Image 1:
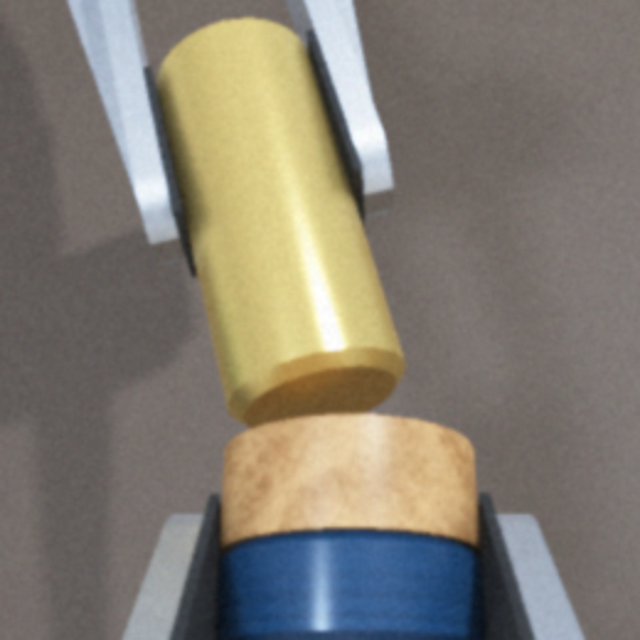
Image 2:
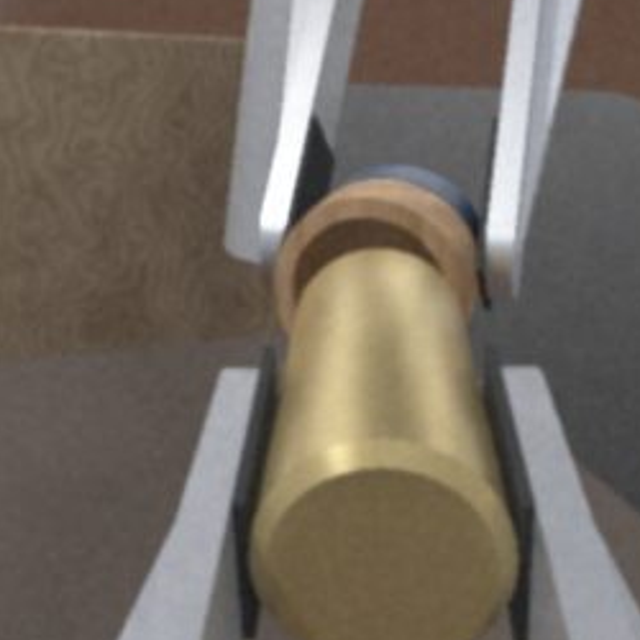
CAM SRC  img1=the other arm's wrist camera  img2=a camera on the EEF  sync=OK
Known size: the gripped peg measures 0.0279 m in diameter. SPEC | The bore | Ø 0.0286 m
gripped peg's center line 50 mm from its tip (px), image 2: (381, 484)
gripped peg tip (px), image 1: (320, 402)

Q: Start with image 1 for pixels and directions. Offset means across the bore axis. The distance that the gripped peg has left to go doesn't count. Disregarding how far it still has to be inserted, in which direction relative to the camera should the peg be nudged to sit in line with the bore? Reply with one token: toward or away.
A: toward

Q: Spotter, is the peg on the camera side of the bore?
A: No

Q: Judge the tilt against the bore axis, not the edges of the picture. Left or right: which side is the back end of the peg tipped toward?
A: Left

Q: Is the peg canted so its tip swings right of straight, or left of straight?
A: Right
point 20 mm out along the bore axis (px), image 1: (346, 330)
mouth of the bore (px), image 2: (368, 294)
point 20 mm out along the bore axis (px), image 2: (337, 336)

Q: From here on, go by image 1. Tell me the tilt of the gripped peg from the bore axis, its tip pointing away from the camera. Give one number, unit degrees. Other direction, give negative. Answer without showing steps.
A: -1
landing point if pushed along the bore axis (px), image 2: (390, 306)
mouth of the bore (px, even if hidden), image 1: (347, 455)
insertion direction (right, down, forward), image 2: [0.30, -0.24, 0.92]
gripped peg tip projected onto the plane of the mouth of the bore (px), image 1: (320, 459)
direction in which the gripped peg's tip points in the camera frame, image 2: [0.07, -0.26, 0.96]
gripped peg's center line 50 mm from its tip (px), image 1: (251, 141)
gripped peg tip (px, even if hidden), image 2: (378, 324)
